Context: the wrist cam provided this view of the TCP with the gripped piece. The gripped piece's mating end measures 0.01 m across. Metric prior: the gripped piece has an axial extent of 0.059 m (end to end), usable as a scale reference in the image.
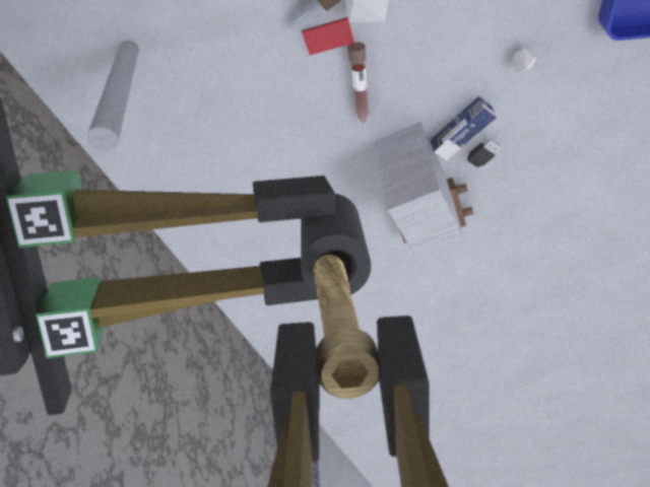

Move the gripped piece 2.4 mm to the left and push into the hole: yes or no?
No. That move goes the wrong way. Tilt the gripped piece's back end 2° to the left, pivoting on its tip. Move the gripped piece 2.4 mm to the right. Then slide it straight in.
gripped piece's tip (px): (328, 268)
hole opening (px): (336, 267)
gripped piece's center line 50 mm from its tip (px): (346, 353)
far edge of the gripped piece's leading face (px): (330, 281)
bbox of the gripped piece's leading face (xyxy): [314, 254, 343, 281]
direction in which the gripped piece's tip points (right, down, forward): [-0.11, -0.38, 0.92]
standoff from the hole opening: 0.3 mm
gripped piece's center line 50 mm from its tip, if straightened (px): (337, 355)
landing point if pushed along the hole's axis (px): (328, 267)
